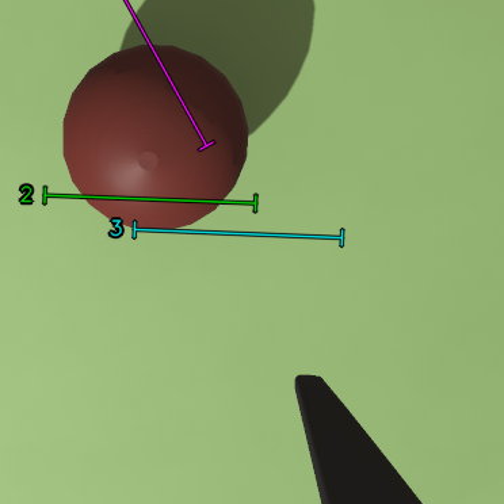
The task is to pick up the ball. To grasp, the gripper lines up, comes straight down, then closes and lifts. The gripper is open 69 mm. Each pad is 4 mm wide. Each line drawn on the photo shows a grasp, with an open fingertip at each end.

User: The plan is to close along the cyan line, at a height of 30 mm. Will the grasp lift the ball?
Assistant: No.
